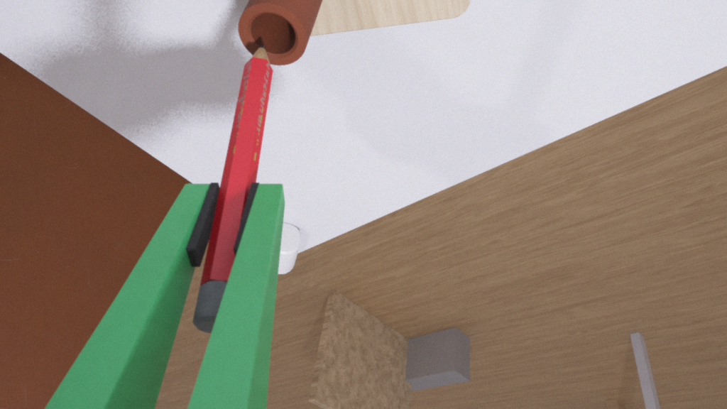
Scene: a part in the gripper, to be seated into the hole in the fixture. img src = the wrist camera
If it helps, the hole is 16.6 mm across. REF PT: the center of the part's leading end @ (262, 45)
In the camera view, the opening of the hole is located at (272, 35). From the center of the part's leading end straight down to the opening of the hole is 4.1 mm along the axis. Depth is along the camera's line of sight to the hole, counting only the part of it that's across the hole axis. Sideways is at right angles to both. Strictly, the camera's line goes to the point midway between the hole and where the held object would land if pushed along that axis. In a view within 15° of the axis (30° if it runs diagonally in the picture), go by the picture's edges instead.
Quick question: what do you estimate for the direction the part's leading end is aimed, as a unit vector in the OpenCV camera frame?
[0.00, -0.82, 0.58]

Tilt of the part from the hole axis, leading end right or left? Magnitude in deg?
8° left

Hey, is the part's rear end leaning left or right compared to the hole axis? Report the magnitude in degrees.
8° right

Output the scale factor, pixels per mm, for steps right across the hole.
2.9

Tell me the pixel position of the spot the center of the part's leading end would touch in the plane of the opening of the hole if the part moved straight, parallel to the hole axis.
(265, 39)

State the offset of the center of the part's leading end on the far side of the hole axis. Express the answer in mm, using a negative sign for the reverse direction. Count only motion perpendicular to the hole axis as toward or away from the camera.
2.7

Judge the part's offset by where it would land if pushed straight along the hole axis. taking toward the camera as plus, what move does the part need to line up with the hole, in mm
+2.7 mm

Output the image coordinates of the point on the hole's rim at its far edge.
(265, 52)
